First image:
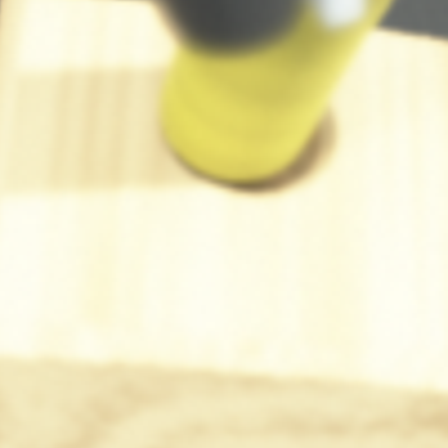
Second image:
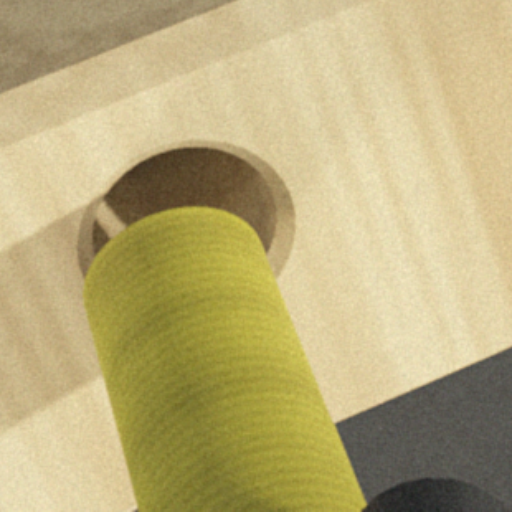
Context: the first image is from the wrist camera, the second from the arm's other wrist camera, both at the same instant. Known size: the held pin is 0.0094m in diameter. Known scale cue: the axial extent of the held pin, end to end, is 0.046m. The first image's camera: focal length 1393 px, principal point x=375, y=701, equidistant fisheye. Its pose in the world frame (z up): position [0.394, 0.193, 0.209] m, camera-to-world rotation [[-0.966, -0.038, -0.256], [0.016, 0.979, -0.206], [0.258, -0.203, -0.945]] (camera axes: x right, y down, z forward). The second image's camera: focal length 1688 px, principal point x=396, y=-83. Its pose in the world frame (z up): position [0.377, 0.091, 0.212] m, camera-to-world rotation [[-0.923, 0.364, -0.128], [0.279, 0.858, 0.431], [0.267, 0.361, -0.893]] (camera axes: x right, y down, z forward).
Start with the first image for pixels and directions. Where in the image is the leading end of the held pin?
x=234, y=109

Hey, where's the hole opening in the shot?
x=249, y=123

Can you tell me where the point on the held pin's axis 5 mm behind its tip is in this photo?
x=250, y=75

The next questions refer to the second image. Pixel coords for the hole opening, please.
x=188, y=237

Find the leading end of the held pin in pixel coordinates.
x=174, y=278

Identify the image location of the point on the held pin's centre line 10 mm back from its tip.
x=223, y=425

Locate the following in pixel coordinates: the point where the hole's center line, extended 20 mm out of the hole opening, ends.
x=263, y=492

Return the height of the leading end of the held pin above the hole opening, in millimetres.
2.1 mm

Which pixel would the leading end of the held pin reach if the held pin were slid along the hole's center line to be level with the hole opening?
x=168, y=256

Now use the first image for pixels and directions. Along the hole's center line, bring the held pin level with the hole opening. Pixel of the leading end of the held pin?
x=229, y=129

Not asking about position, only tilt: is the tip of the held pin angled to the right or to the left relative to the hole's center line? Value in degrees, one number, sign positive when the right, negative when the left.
-3

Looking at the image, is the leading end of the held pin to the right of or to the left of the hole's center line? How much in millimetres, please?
Left, 1.1 mm

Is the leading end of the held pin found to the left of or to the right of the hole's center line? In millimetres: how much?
Left, 1.1 mm

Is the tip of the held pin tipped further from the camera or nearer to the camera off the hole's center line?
Further

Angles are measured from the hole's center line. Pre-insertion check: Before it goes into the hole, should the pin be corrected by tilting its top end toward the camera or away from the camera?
Its top end should be tilted 11° away from the camera.

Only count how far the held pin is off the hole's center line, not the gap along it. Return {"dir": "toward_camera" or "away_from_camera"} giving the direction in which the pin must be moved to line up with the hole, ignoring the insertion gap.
{"dir": "away_from_camera"}

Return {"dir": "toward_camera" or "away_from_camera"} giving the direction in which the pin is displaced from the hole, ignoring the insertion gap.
{"dir": "toward_camera"}

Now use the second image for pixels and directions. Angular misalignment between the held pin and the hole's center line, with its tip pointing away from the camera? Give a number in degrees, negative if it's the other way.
-11

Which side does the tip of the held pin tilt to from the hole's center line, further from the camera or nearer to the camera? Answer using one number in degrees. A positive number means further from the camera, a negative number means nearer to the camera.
-11
